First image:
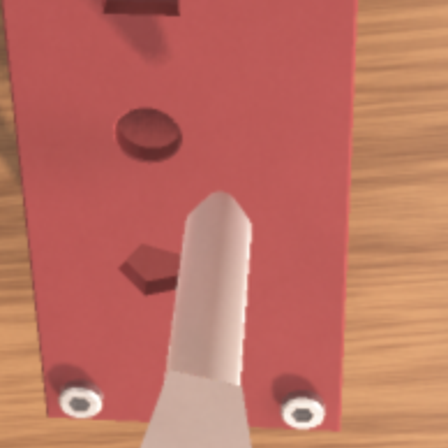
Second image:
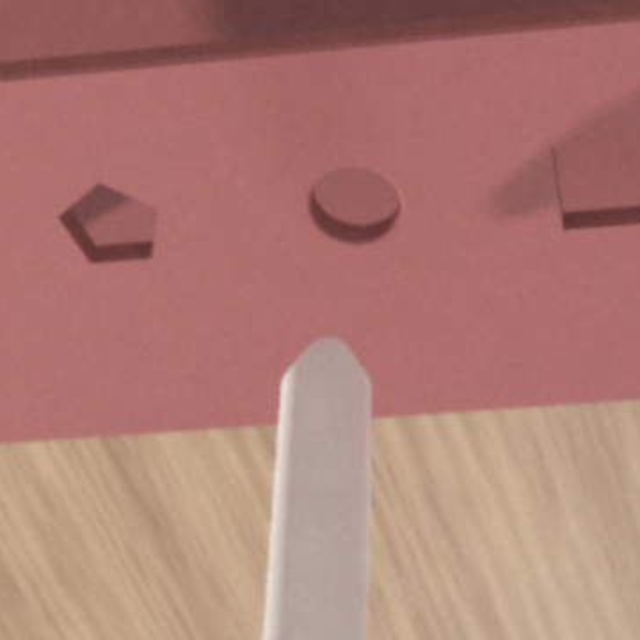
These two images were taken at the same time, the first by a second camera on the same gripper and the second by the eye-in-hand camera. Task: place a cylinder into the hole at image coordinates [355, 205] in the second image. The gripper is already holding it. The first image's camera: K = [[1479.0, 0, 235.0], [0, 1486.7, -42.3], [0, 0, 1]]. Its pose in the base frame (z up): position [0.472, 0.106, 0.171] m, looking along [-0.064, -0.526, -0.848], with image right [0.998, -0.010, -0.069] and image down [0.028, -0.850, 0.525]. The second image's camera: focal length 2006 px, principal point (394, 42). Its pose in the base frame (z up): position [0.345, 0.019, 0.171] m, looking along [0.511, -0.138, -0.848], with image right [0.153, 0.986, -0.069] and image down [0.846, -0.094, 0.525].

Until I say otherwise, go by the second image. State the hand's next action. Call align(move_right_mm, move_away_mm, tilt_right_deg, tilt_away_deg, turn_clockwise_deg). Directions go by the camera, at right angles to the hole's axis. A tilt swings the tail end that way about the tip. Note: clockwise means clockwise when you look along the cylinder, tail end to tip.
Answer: align(0.5, -10.4, -4, 0, 0)
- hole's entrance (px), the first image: (147, 135)
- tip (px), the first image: (220, 203)
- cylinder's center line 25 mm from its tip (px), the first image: (205, 347)
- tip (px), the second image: (328, 353)
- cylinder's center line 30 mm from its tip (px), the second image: (317, 611)
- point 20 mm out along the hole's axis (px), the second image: (335, 350)
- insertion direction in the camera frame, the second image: [0.07, -0.53, 0.85]
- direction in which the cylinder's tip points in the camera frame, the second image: [0.00, -0.53, 0.85]
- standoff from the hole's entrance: 8 mm
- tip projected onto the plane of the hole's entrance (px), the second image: (337, 294)
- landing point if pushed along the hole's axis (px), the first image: (225, 159)
